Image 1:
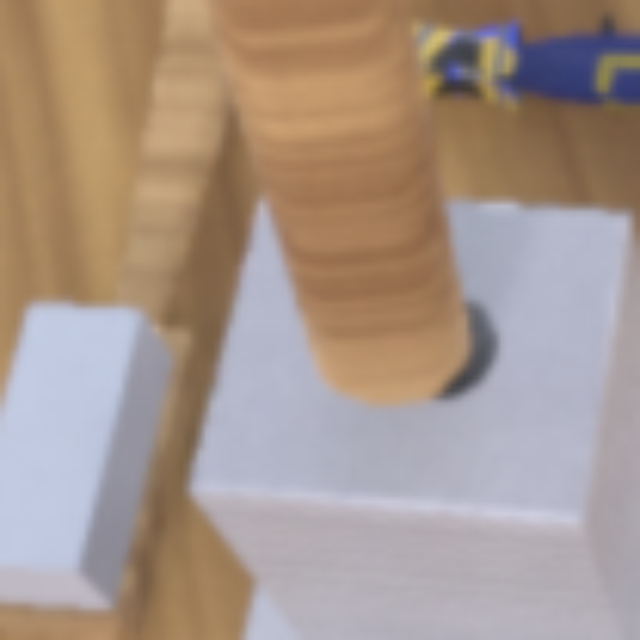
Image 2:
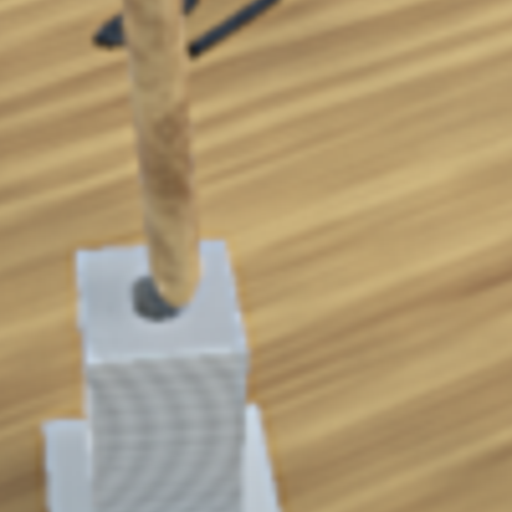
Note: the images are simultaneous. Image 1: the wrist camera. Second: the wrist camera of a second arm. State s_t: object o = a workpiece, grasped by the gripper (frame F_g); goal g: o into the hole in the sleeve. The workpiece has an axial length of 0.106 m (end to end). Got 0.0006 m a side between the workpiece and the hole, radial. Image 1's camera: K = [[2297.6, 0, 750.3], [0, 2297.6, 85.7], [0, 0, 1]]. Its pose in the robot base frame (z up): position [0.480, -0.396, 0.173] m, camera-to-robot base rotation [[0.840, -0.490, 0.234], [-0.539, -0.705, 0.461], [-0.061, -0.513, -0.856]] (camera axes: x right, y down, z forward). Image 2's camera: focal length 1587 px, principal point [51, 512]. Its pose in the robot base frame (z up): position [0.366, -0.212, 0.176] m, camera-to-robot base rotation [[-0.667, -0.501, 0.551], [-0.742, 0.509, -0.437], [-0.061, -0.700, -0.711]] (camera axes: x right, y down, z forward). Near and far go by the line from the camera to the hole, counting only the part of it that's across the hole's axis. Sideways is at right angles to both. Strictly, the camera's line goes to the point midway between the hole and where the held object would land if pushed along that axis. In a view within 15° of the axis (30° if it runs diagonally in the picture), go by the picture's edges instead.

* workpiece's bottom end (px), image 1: [399, 378]
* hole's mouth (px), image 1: [414, 344]
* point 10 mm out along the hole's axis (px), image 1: [382, 272]
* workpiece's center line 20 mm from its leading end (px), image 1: [359, 210]
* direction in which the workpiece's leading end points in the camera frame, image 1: [-0.02, 0.56, 0.83]
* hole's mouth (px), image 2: [158, 297]
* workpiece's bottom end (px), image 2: [176, 295]
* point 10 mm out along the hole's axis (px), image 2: [157, 235]
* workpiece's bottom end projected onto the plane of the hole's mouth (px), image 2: [176, 297]
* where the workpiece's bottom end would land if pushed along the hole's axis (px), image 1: [400, 381]

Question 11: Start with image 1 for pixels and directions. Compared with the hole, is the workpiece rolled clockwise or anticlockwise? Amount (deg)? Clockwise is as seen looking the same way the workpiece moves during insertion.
14° anticlockwise

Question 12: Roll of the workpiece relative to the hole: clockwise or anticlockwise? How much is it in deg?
14° anticlockwise

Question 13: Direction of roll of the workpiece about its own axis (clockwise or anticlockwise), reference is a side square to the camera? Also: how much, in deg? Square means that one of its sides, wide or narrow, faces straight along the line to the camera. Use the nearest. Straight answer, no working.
9° clockwise

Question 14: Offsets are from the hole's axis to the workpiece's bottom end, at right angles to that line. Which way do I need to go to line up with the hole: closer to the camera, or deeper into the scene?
Deeper into the scene.

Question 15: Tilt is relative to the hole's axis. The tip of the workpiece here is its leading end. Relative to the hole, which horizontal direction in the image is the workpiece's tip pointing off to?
Left

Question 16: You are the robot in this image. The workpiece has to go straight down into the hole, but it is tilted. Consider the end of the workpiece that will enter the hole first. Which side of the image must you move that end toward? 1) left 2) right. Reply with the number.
2

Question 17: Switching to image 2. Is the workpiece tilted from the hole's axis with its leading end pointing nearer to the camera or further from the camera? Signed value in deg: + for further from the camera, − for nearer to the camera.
-4
